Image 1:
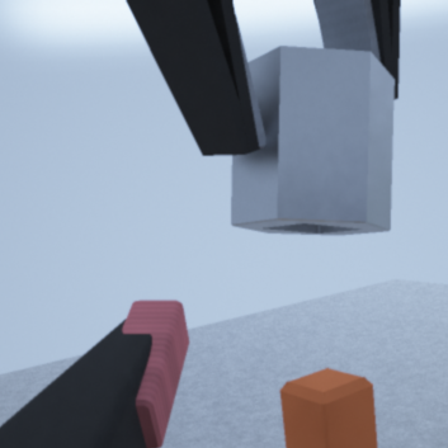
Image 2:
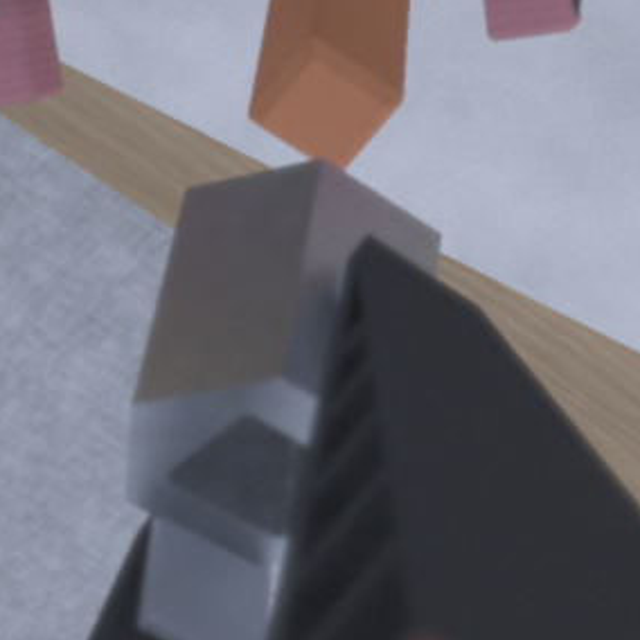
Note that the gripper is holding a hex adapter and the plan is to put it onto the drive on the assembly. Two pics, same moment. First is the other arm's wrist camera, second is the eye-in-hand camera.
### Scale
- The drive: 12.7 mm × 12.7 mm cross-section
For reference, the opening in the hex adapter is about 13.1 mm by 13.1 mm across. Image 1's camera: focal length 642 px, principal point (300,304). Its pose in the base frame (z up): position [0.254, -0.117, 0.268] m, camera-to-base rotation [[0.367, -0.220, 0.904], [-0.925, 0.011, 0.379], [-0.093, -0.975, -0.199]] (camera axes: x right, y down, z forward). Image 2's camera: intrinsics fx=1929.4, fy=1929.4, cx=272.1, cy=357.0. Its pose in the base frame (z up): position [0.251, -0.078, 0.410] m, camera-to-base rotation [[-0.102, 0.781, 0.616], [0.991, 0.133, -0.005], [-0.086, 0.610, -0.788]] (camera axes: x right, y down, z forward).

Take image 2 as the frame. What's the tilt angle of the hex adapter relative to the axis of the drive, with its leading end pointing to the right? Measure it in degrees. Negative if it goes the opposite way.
2
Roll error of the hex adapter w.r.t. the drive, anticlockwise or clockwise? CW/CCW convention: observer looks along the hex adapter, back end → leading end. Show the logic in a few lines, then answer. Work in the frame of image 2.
Across its leading end, its midline runs from (193,190) to (411,324)
Matched to the drive, that would run from (190,194) to (415,321)
So it's rolled about 3° clockwise
=> Clockwise
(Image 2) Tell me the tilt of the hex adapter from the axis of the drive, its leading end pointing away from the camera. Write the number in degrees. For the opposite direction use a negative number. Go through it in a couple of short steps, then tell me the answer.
Leading end at (305,259)
20 mm back along its center line: (275,419)
If it were straight, that would be at (288,388)
The difference has a component of 36.0 px further from the camera
At about 8.69 px/mm, that's 36.0 / 8.69 = 4.1 mm
Its back end leans asin(4.1 / 20) = 12° that way, so its leading end points nearer to the camera
=> -12
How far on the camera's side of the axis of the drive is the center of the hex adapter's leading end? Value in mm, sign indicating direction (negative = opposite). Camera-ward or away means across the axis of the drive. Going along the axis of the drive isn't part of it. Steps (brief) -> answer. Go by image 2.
Image 2: leading end at (305,259), drive at (324,114)
Image 1: leading end at (311,228), drive at (325,379)
Let g be the gap along the axis, d the offset away from image 2's camera, and s the offset to the right in image 2
s ≈ 0.0 mm
In image 2 it looks 14.0 mm out along the axis: 0.51 g + 0.86 d = 14.0
In image 1 it looks 26.1 mm out along the axis: 0.95 g + 0.29 d + 0.11 s = 26.1
Solving: g = 27.5 mm, d = 0.0 mm
=> 0.0
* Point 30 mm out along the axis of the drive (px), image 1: (310,214)
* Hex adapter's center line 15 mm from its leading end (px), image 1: (313,142)
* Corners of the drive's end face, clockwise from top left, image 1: (285,381), (327,367), (366,376), (323,393)
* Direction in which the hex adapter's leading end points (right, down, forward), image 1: [-0.02, 1.00, 0.02]
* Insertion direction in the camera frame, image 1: [0.09, 0.98, 0.20]
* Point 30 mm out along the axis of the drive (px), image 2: (303,274)
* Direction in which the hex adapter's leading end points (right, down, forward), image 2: [0.15, -0.75, 0.64]
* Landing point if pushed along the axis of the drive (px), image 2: (324,113)
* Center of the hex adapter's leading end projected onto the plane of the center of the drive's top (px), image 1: (325,379)
